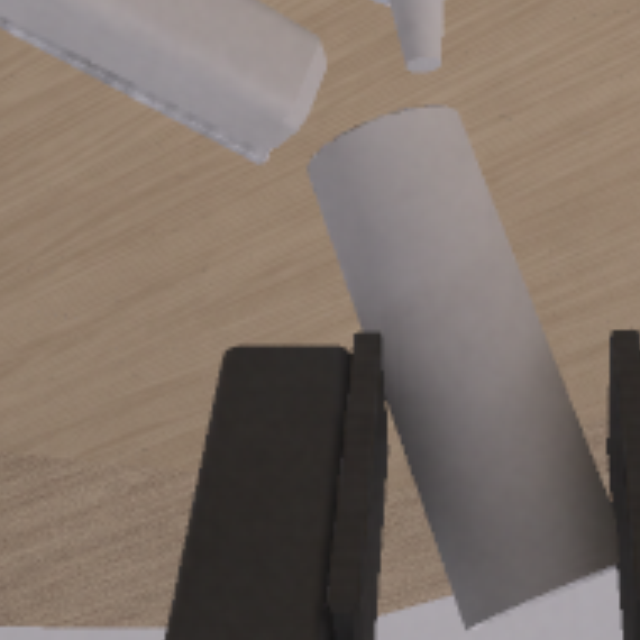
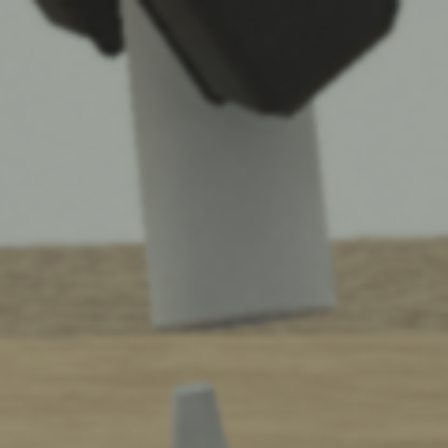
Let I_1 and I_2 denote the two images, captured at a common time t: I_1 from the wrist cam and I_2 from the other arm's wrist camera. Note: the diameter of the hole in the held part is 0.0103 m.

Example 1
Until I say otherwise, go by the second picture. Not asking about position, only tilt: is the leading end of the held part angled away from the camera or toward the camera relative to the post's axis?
Toward
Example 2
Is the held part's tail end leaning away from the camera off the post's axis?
Yes
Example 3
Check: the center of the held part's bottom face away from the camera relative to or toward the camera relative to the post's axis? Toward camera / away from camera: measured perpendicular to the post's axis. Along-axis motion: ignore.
Toward
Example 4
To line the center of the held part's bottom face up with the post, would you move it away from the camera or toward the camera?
Away
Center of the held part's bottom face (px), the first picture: (382, 140)
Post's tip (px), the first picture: (424, 64)
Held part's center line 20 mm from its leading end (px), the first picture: (468, 373)
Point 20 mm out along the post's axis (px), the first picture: (452, 300)
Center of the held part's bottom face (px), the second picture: (245, 321)
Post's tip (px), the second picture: (192, 387)
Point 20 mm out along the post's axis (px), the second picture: (166, 117)
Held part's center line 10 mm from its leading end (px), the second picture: (231, 184)
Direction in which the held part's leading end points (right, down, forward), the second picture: [0.12, 0.98, -0.14]
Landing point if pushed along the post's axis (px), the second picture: (252, 389)
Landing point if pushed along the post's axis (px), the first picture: (377, 85)
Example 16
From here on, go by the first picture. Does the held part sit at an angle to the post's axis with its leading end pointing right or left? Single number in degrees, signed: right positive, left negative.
-14
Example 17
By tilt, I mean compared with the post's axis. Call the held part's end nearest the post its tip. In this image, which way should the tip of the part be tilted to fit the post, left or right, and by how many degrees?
Right, 14 degrees
